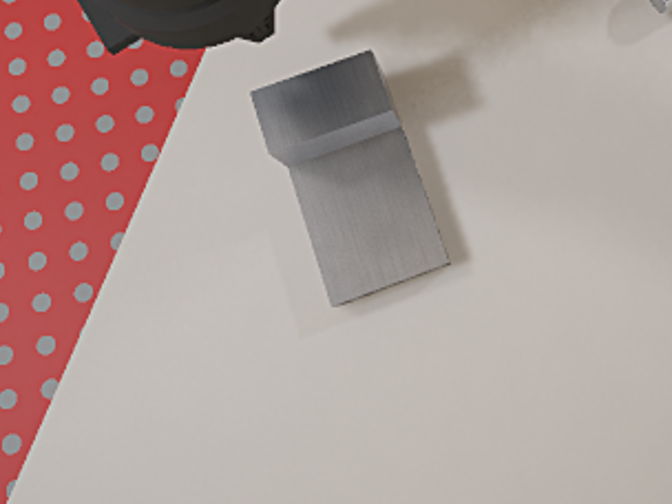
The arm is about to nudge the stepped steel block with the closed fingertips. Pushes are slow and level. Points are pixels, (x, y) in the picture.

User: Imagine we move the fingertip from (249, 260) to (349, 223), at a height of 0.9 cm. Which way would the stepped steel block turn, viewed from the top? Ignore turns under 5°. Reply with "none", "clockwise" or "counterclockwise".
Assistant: counterclockwise
